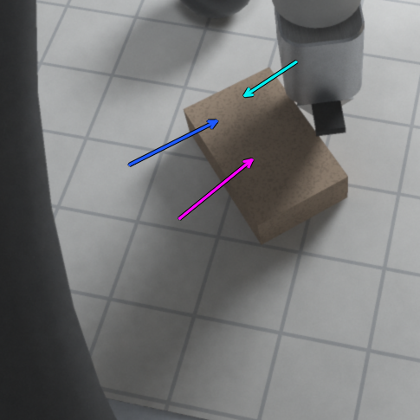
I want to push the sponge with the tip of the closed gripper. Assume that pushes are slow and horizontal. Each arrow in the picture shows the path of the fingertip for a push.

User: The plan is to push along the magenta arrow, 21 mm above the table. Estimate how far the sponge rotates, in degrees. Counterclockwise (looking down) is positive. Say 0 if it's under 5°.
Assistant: 0
